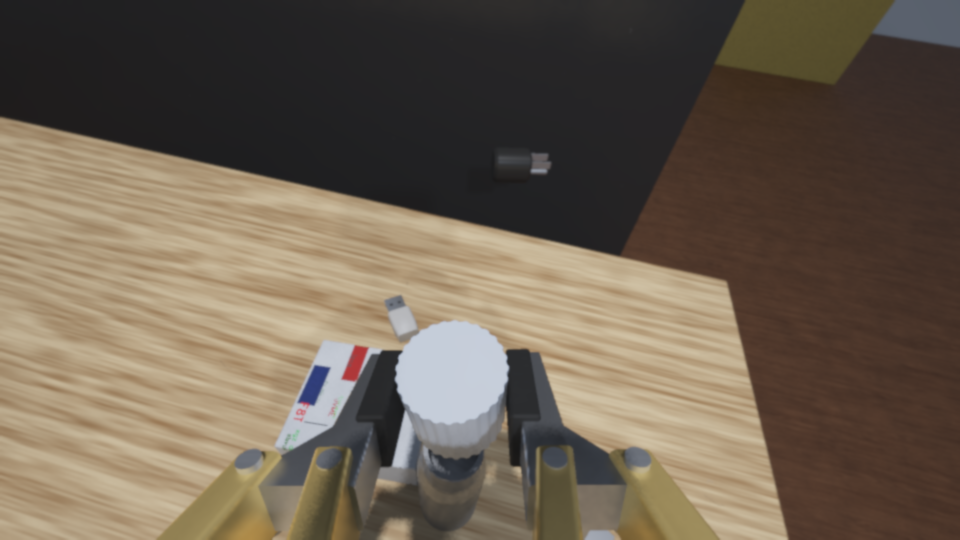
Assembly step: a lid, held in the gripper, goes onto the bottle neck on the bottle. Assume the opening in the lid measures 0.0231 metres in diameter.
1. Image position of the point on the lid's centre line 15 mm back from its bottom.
(455, 387)
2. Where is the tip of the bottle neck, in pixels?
(453, 447)
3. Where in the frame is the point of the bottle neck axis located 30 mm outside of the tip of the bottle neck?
(457, 412)
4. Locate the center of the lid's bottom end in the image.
(458, 409)
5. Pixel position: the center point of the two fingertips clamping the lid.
(456, 372)
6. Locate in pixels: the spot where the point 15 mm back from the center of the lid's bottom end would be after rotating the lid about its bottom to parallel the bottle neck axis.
(461, 386)
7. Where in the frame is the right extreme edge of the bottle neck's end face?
(483, 450)
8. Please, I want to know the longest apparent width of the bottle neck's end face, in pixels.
62
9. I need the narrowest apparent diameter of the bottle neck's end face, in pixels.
60
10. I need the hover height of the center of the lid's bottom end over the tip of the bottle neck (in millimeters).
32.1
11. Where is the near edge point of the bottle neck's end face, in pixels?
(450, 480)
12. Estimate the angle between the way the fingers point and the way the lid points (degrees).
66
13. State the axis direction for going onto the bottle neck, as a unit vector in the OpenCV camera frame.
[-0.08, 0.67, 0.74]
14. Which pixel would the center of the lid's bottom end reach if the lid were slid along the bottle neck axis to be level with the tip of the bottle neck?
(454, 447)
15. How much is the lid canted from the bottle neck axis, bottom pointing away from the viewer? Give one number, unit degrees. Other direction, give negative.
+2
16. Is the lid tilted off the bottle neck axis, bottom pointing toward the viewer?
No
